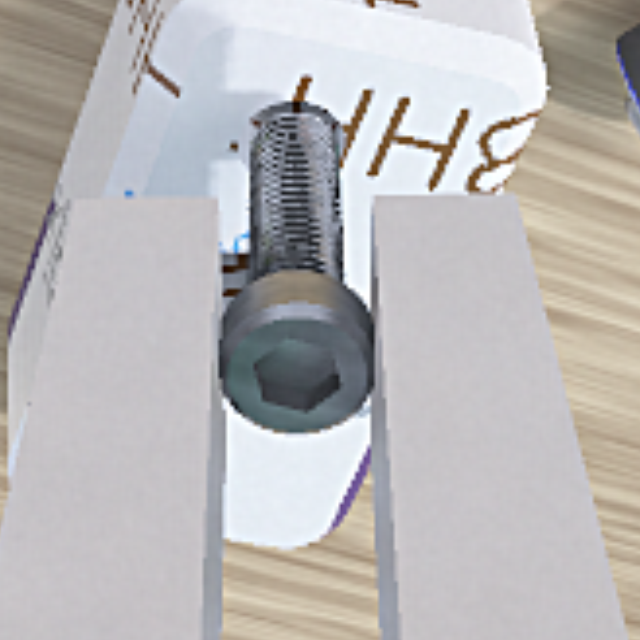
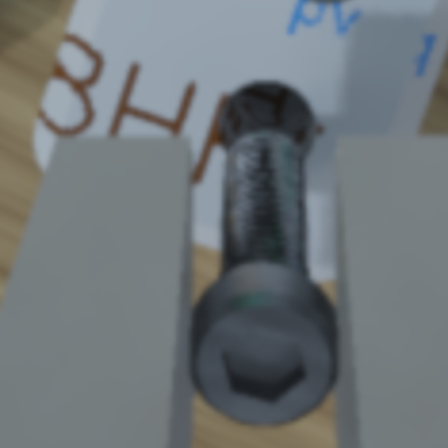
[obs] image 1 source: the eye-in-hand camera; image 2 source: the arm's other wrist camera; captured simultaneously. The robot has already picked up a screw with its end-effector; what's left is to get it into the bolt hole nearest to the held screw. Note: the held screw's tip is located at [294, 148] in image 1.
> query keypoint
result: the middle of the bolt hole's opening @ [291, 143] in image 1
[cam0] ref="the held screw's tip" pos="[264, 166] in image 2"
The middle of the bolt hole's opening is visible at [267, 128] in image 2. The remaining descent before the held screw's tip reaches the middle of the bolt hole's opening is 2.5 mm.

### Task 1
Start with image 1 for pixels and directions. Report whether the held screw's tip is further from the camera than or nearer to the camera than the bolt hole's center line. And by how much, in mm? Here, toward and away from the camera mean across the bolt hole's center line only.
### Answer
2 mm nearer
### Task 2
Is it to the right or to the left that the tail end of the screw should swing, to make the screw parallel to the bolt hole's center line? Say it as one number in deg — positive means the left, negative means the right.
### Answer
-3
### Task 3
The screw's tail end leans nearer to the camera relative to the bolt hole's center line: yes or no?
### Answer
Yes
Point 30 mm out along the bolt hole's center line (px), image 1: [341, 537]
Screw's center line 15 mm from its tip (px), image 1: [296, 296]
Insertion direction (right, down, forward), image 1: [-0.07, -0.64, 0.77]
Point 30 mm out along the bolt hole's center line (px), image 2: [222, 306]
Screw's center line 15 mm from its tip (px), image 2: [264, 294]
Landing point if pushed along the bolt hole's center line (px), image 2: [267, 154]
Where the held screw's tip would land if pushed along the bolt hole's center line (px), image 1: [291, 120]
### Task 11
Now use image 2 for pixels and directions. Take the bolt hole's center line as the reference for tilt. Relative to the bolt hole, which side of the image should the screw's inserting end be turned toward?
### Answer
Right
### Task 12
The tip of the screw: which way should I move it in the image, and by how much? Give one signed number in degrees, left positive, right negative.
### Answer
-6°
